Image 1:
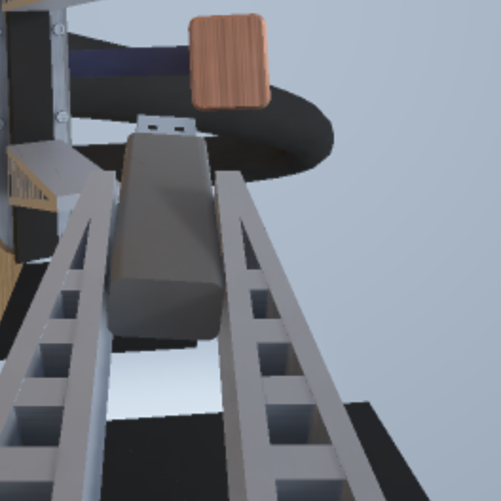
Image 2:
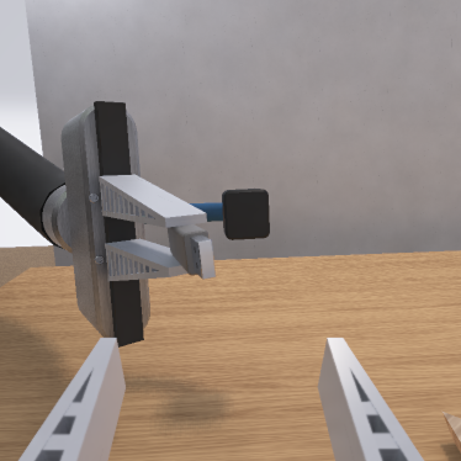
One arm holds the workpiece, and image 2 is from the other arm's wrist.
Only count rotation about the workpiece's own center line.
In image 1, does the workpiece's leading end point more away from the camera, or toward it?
away
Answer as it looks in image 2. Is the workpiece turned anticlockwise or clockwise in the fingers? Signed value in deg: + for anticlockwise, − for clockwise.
4
